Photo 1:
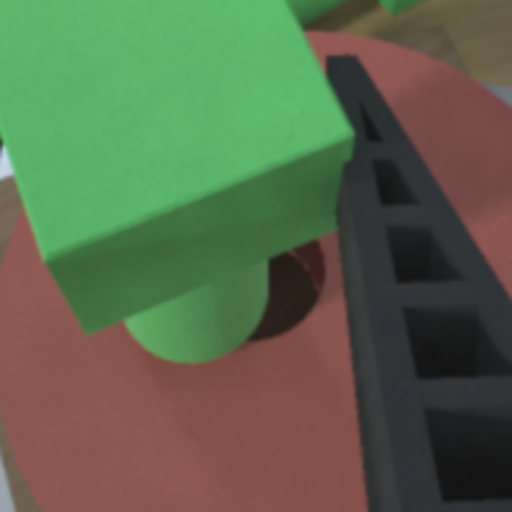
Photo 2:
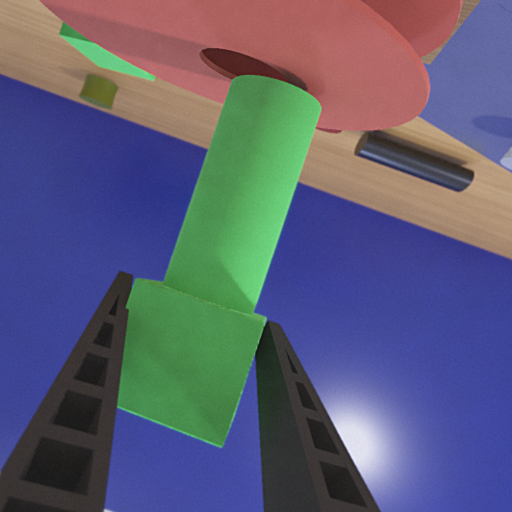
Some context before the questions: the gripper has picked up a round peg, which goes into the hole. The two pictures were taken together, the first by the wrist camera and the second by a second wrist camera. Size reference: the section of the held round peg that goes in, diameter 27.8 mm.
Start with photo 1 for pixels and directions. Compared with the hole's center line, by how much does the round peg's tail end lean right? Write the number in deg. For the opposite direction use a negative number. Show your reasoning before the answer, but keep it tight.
Leading end at [193, 285]
50 mm back along its center line: [174, 194]
If it were straight, that would be at [176, 172]
The difference has a component of 3.6 px left
At about 6.76 px/mm, that's 3.6 / 6.76 = 0.5 mm
Its tail end leans asin(0.5 / 50) = 1° that way, so its leading end points right
Final answer: -1
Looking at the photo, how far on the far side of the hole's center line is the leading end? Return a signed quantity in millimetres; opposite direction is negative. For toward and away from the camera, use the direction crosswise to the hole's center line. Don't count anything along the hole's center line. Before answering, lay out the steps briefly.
Photo 1: leading end at [193, 285], hole at [251, 267]
Photo 2: leading end at [275, 97], hole at [243, 70]
Let g be the gap along the axis, d the offset away from photo 1's camera, and s the offset to the right in photo 1
s ≈ -11.2 mm
In photo 1 it looks -2.9 mm out along the axis: 0.34 g + 0.94 d + 0.07 s = -2.9
In photo 2 it looks 3.9 mm out along the axis: 0.96 g + 0.28 d - 0.03 s = 3.9
Solving: g = 4.9 mm, d = -4.0 mm
Final answer: -4.0
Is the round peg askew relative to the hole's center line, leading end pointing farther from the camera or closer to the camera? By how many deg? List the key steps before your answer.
If it were straight, the round peg would be seen about 19° from end-on
It's seen about 16° from end-on
Its tail end leans 19 - 16 = 3° closer to the camera, so its leading end points farther from the camera
Final answer: Farther, 3°
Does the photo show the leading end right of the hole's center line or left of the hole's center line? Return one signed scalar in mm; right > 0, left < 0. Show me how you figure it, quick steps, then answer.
Leading end at [193, 285], hole at [251, 267]
Gap along the axis ≈ 5.0 mm
Pushed straight in, it lands at [194, 294]
Its miss has a component of 59.3 px left
Scale that way ≈ 5.31 px/mm
Offset = 59.3 / 5.31 = 11.2 mm
Final answer: -11.2
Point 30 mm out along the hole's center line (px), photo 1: [249, 205]
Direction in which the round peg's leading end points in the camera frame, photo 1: [-0.01, 0.49, 0.87]
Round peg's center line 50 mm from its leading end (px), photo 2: [221, 257]
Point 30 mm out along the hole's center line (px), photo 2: [209, 165]
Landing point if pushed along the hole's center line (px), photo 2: [281, 81]
